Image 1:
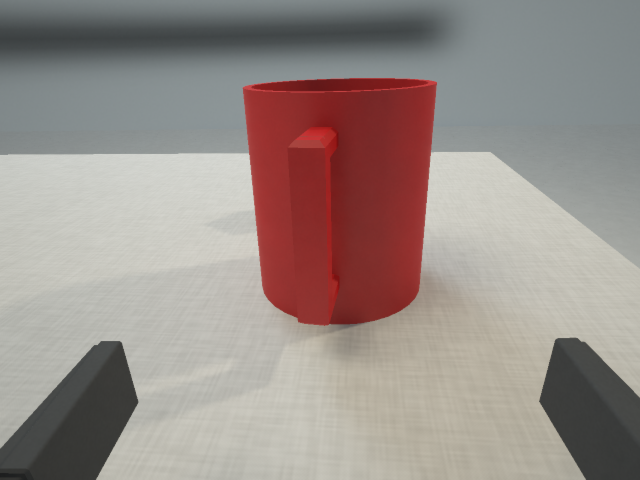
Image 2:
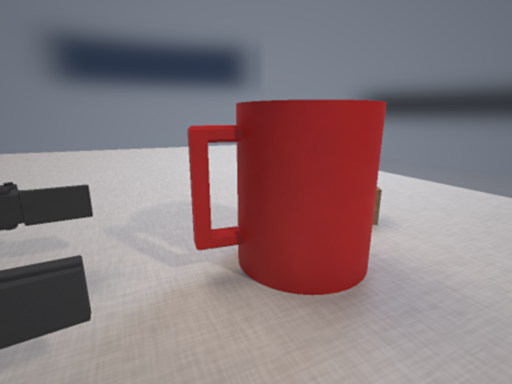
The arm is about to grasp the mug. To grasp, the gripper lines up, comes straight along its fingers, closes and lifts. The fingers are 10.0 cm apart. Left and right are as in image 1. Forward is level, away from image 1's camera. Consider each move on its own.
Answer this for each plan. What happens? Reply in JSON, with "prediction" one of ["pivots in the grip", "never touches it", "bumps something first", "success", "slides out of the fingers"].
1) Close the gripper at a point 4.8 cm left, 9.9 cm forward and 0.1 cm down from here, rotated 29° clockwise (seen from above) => {"prediction": "bumps something first"}
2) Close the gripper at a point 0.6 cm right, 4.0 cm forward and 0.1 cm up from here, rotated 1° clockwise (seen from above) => {"prediction": "never touches it"}
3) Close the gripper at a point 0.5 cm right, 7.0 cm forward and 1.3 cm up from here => {"prediction": "success"}
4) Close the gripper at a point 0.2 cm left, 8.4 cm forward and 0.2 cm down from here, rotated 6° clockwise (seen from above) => {"prediction": "success"}
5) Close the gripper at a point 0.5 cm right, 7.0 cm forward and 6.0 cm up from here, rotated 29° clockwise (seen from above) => {"prediction": "never touches it"}
